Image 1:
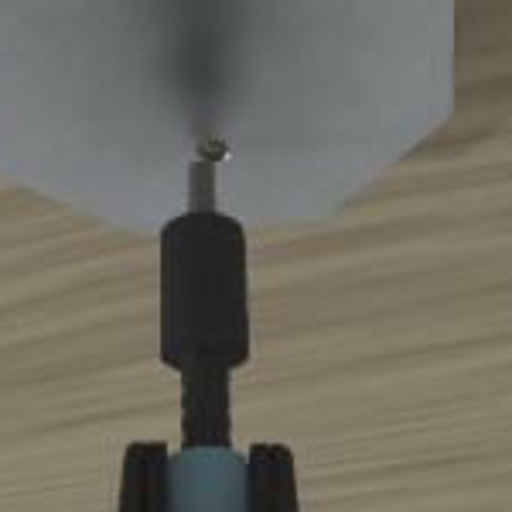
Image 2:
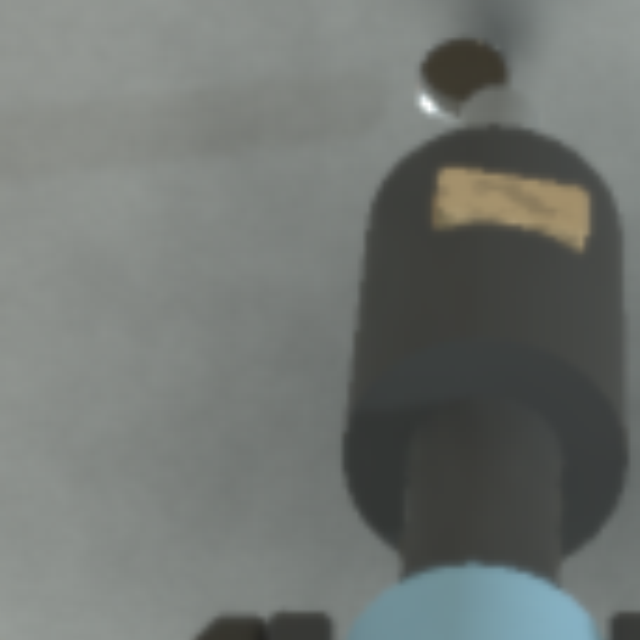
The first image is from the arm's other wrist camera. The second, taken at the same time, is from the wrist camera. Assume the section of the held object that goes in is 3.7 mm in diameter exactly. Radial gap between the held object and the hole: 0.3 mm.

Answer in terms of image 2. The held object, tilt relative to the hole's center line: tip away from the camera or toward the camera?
Away
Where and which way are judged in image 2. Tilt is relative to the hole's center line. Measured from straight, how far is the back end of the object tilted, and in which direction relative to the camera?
6°, toward the camera
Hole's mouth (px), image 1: [213, 151]
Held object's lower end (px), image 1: [201, 168]
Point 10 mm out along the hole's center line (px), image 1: [213, 204]
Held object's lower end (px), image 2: [499, 121]
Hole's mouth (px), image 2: [464, 80]
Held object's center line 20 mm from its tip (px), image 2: [489, 347]
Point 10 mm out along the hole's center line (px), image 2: [461, 204]
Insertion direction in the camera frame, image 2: [0.01, -0.69, 0.73]
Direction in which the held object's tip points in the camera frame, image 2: [0.03, -0.60, 0.80]
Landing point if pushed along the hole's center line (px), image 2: [499, 80]
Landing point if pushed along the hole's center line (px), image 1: [201, 151]
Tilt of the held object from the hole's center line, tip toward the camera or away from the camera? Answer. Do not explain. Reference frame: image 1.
Toward
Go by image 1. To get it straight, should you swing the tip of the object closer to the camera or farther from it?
farther
